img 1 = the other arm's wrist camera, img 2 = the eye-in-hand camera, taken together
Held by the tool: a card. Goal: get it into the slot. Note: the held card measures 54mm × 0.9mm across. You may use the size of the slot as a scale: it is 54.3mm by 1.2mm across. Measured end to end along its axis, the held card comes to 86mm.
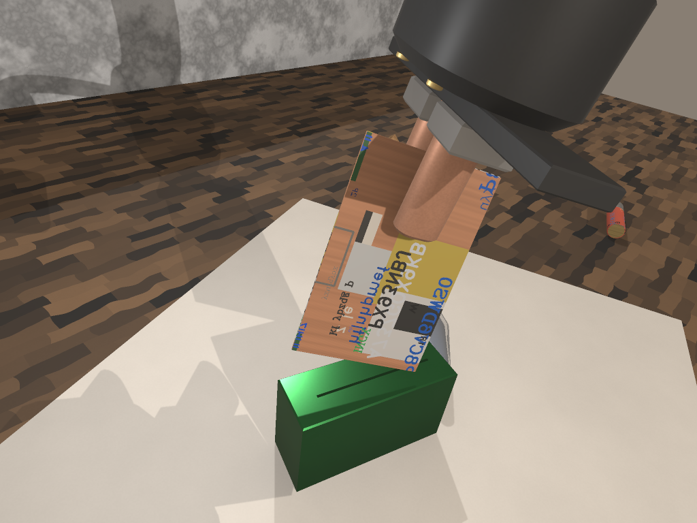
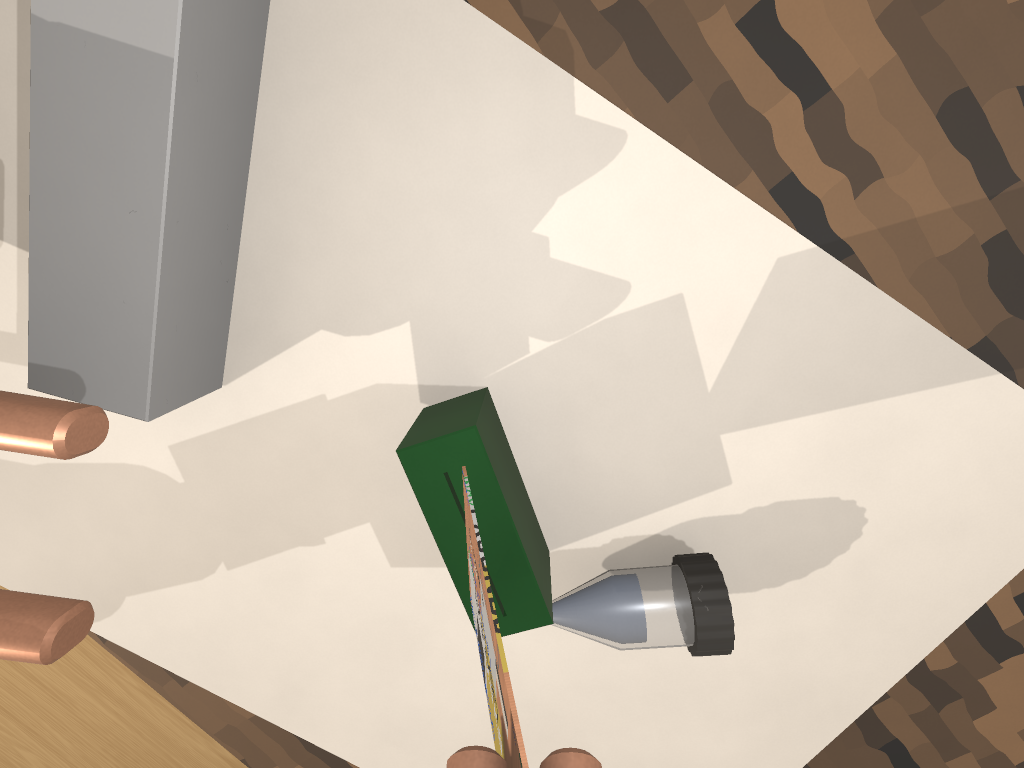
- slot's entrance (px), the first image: [375, 376]
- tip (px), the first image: [355, 361]
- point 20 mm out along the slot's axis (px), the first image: [383, 343]
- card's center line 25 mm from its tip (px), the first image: [377, 307]
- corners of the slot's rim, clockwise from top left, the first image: [318, 394], [424, 359], [426, 360], [320, 396]
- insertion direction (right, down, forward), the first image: [-0.12, 0.81, 0.57]
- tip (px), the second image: [467, 538]
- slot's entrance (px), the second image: [476, 547]
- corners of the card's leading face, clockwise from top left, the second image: [462, 470], [465, 469], [472, 595], [470, 596]
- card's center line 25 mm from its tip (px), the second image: [481, 612]
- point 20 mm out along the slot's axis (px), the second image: [469, 587]
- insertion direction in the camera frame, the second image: [0.06, -0.28, 0.96]
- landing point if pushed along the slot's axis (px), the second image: [472, 518]
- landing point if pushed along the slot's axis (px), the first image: [352, 379]
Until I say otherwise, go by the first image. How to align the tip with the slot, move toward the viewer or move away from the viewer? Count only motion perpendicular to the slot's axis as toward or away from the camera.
away
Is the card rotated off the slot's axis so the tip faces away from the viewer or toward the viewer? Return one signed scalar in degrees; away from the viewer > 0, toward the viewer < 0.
-18
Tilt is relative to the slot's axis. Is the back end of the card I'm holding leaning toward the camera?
No.
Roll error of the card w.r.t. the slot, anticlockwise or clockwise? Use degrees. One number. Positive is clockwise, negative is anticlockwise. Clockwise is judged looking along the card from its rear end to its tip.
18
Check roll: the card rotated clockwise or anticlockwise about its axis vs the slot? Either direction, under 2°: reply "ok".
clockwise
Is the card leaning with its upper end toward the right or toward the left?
Its upper end is leaning toward the right.
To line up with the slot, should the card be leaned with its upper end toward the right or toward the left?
Its upper end should be leaned toward the left.
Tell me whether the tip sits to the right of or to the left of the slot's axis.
left
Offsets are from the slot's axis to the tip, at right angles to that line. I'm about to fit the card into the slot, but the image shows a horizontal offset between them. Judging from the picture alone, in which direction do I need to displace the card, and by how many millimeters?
Right, 9.2 mm.
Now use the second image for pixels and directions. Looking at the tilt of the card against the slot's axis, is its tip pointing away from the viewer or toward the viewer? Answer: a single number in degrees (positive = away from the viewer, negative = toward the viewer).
-12
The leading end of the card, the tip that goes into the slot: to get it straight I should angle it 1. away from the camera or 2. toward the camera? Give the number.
1
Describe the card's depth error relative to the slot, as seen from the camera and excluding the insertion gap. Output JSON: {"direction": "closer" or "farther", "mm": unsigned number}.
{"direction": "closer", "mm": 9.7}
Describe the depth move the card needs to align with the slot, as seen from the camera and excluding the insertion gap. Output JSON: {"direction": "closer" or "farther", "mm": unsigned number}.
{"direction": "farther", "mm": 9.7}
